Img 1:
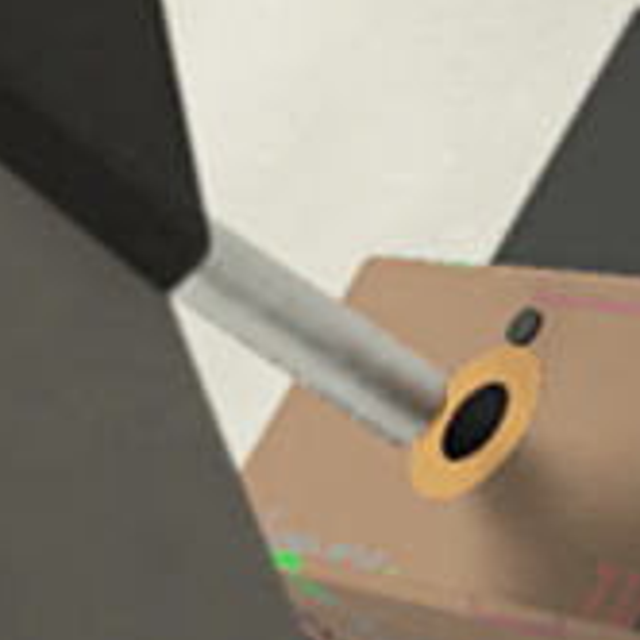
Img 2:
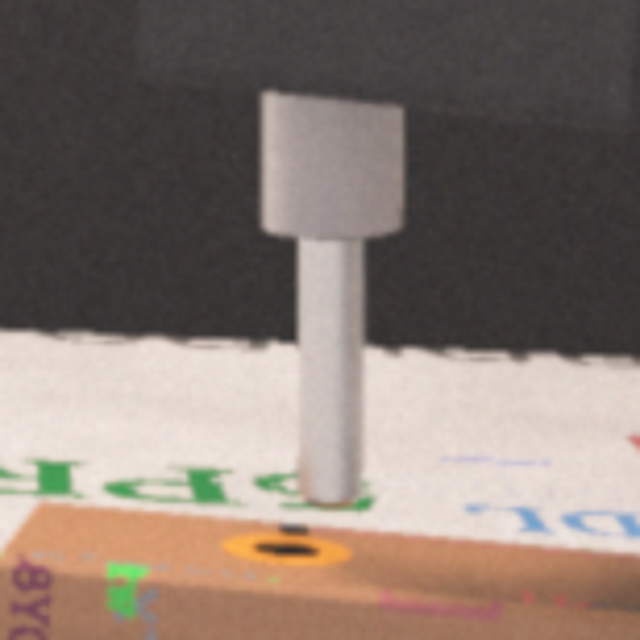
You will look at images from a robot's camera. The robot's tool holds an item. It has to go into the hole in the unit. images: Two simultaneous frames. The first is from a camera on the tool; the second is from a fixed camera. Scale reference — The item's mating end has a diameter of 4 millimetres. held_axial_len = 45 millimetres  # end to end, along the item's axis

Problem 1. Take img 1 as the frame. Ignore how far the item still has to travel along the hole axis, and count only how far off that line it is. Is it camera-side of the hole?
Yes.
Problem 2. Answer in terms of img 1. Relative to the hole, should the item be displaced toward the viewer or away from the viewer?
Away from the viewer
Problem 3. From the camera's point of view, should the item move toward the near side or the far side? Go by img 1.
Toward the far side.
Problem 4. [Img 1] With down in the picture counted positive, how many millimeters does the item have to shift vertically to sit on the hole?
-1.1 mm
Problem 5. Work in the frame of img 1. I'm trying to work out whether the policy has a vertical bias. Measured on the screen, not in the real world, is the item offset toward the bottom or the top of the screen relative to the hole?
Bottom
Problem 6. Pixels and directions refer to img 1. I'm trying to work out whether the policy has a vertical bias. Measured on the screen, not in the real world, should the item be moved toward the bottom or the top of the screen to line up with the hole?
Top
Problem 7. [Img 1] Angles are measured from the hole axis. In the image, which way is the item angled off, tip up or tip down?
Tip up
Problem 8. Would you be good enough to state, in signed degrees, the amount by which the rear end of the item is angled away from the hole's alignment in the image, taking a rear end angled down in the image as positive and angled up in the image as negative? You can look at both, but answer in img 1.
+5°
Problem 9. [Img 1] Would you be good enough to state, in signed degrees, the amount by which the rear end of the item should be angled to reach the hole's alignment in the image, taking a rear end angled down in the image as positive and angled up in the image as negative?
-5°
